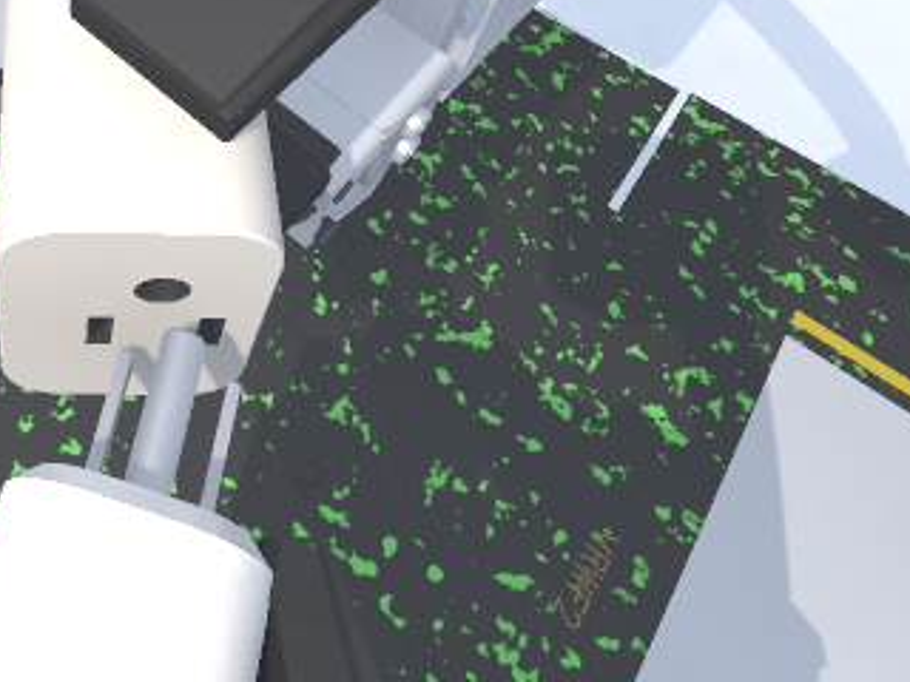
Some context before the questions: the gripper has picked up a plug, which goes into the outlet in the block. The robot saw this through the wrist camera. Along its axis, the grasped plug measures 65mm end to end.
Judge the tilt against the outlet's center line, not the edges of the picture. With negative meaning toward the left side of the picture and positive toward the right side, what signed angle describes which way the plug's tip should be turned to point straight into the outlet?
-17.6°
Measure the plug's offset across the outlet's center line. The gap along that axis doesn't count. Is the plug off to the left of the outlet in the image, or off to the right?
It's off to the right.
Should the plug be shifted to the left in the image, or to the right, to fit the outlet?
It should be shifted to the left.
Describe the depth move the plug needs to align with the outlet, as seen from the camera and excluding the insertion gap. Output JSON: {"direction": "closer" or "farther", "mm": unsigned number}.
{"direction": "closer", "mm": 4.8}
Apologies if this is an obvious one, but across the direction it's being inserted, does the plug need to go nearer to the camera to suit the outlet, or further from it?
nearer
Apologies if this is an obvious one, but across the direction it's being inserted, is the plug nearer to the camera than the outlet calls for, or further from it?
further
